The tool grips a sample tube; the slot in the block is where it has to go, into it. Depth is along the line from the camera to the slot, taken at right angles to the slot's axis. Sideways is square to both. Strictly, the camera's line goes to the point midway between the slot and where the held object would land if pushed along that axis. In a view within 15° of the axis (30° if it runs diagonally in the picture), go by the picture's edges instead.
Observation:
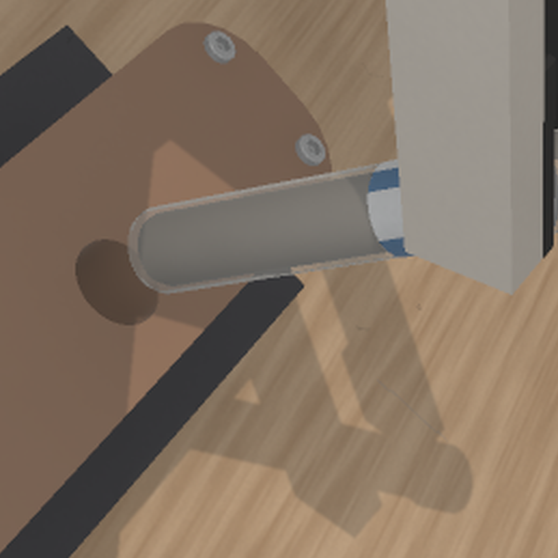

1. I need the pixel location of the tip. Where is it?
[155, 251]
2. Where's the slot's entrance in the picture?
[117, 282]
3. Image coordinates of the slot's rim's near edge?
[89, 304]
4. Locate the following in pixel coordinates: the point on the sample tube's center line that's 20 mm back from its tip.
[302, 225]
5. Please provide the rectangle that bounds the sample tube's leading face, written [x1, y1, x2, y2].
[127, 212, 182, 290]
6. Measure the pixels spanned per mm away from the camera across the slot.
6.8
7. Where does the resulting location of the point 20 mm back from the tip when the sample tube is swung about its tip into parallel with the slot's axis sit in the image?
[261, 165]
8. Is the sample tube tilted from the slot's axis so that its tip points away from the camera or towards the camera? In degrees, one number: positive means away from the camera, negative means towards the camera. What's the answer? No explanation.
-1
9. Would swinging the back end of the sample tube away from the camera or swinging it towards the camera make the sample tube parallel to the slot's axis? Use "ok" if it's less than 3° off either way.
ok
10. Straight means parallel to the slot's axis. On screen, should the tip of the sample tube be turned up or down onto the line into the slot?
down
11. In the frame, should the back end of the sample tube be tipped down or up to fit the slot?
up
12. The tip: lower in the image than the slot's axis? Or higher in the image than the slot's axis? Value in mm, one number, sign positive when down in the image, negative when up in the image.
0
